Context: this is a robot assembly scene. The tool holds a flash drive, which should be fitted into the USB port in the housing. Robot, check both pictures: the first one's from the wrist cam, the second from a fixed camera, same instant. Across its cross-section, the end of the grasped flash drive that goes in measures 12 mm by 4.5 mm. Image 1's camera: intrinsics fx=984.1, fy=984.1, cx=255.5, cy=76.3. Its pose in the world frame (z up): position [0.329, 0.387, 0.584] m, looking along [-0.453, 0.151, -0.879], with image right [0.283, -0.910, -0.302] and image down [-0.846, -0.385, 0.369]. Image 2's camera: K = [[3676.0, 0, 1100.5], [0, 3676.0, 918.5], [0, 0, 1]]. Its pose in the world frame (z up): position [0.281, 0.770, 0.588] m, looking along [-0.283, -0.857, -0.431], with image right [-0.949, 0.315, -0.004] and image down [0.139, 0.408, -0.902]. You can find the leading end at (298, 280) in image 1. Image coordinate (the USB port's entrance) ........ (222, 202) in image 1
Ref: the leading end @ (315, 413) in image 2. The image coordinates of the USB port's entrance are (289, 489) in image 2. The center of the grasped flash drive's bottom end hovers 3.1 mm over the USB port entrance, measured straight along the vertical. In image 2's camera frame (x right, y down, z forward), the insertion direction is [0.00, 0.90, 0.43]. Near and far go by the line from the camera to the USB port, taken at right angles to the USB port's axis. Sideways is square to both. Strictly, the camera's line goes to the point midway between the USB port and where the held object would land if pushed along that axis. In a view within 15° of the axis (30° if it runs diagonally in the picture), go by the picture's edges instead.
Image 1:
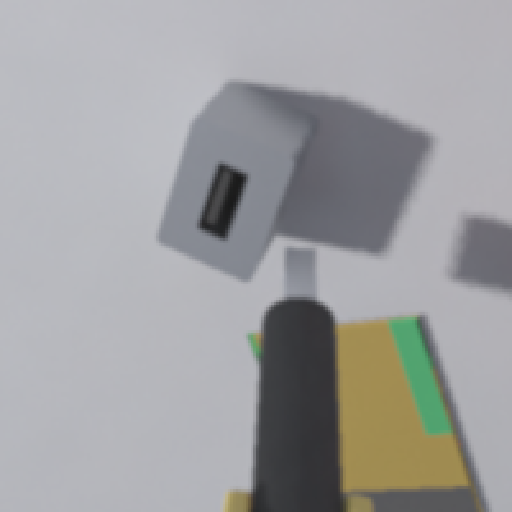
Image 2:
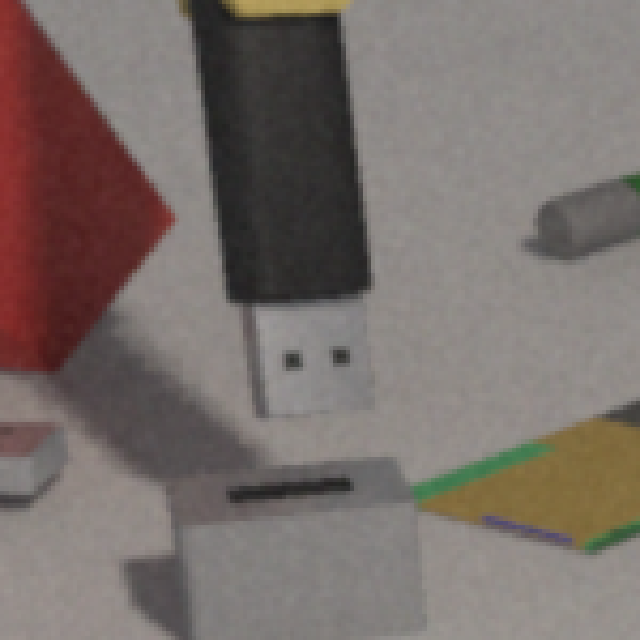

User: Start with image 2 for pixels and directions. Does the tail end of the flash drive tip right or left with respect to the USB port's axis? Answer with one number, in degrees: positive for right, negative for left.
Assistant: -1
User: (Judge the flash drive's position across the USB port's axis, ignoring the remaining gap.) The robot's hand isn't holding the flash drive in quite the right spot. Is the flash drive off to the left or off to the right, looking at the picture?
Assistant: It's off to the right.
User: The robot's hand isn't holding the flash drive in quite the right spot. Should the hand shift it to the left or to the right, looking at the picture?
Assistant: It should shift it to the left.
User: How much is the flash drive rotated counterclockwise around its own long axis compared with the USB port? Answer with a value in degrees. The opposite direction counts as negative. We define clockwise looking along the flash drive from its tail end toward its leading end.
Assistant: 15
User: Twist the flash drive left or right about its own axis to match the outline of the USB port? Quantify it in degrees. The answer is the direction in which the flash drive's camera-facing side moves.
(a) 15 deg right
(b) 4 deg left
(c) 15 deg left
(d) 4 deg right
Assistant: c
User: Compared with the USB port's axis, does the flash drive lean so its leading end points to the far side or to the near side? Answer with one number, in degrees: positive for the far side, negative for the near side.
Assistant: -16
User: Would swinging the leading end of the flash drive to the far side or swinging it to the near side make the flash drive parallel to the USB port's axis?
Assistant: Far side
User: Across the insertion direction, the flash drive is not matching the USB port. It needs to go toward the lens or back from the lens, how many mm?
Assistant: Toward the lens, 15 mm.
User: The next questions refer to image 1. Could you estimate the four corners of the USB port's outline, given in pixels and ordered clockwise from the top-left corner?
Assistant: (218, 161), (249, 174), (226, 241), (196, 228)
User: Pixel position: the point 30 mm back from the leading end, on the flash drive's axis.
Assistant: (297, 447)
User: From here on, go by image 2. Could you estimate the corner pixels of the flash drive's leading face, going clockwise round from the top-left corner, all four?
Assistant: (253, 419), (361, 408), (377, 408), (268, 419)
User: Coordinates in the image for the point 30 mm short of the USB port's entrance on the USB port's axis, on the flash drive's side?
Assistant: (259, 198)
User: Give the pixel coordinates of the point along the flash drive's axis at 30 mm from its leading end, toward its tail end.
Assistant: (279, 123)
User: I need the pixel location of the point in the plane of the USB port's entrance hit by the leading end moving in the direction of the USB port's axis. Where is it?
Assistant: (318, 442)
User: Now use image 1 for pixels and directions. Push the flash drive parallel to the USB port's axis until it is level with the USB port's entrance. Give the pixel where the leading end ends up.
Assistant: (304, 268)
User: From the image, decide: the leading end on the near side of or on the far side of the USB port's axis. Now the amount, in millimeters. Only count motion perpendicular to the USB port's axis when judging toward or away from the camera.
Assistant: Far side, 3 mm
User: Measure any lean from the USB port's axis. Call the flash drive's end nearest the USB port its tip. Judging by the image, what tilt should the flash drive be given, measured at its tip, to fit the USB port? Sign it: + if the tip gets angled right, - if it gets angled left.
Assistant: 16°
